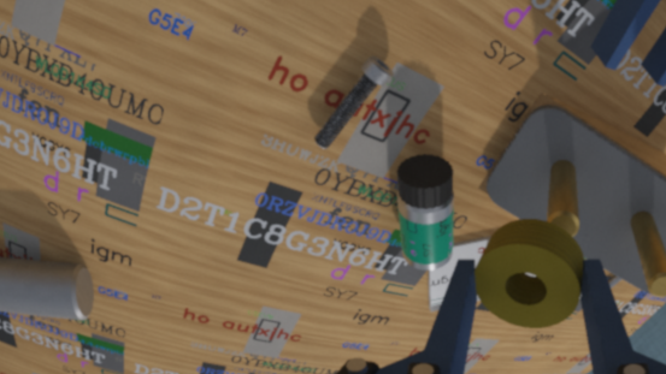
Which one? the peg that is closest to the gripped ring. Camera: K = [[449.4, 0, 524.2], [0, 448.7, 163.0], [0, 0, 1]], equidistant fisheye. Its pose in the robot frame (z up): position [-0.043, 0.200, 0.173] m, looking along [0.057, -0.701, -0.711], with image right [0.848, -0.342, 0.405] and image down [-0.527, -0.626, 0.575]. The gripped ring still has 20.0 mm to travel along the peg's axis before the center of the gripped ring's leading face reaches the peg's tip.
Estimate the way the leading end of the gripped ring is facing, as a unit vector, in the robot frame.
[0.43, -0.45, -0.78]

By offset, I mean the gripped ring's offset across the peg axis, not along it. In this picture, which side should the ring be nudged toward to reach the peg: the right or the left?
It should be nudged toward the right.

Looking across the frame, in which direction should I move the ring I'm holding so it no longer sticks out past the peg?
To the right.

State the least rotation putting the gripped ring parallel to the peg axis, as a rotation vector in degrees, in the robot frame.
[0, 7, -4]

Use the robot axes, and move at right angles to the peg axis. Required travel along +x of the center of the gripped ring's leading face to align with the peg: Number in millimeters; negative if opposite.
9.1

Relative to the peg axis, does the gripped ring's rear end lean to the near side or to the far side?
Far side

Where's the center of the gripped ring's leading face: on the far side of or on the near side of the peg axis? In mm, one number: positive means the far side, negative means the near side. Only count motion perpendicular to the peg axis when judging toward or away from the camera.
3.2

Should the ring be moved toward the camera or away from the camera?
toward the camera

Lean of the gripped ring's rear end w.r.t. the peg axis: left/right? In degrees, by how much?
Left, 7°

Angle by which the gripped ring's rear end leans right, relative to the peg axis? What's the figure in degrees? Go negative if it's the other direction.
-7

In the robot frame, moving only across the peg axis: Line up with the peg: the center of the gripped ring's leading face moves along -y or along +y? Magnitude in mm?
-y, 0.4 mm

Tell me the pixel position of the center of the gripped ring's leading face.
(534, 261)

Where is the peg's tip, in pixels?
(562, 227)

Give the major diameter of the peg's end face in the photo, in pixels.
26 px

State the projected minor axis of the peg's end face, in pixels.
23 px

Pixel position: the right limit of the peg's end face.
(575, 227)

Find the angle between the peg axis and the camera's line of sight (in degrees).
28°

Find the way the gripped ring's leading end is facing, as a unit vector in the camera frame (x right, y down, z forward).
[0.20, -0.40, 0.90]

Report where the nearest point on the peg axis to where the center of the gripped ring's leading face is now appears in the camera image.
(562, 254)

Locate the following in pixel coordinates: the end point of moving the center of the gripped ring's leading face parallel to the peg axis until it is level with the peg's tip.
(537, 233)

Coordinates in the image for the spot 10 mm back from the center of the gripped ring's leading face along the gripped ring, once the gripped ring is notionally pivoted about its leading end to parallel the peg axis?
(532, 277)

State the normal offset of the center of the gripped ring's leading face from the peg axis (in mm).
9.7 mm
